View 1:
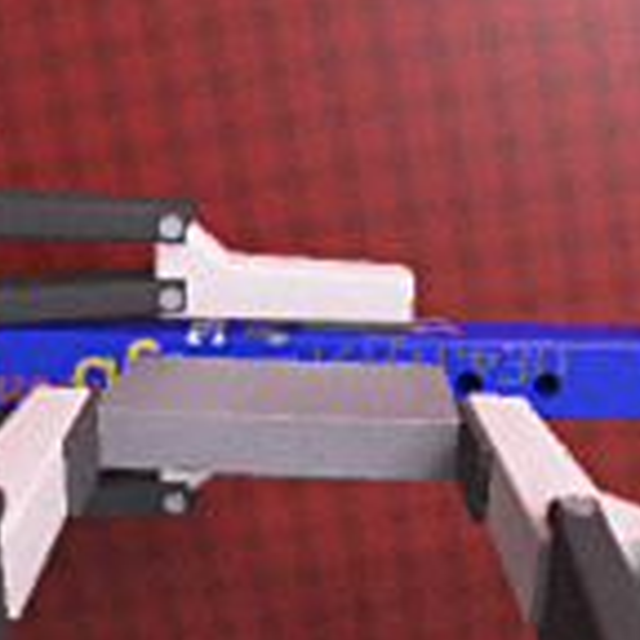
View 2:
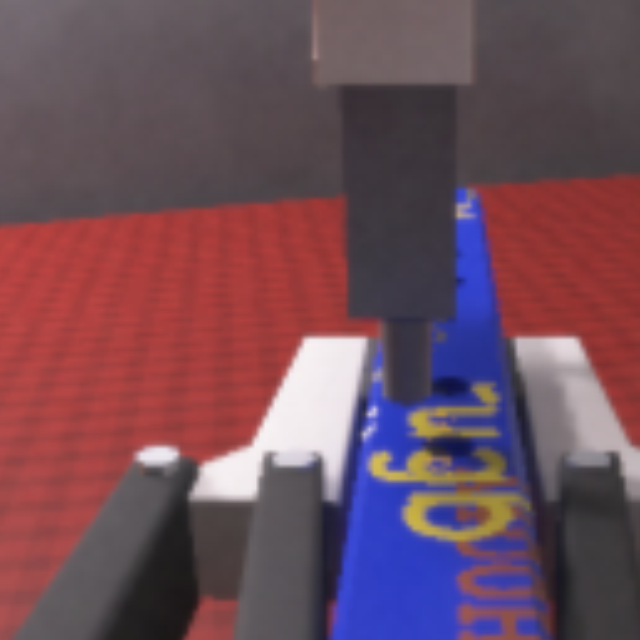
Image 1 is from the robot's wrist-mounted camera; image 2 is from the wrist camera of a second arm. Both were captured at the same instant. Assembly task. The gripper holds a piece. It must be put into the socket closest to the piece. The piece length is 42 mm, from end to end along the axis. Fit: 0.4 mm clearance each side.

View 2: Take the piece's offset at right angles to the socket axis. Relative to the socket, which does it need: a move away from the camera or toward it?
away
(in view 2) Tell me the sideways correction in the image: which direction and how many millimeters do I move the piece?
Right, 5 mm
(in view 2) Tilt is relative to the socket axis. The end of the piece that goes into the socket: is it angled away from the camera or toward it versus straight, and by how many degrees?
Away from the camera, 3°
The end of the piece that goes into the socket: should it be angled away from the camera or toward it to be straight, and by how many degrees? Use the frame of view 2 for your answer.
Toward the camera, 3°
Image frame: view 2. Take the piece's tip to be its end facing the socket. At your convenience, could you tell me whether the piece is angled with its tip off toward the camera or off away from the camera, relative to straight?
Away
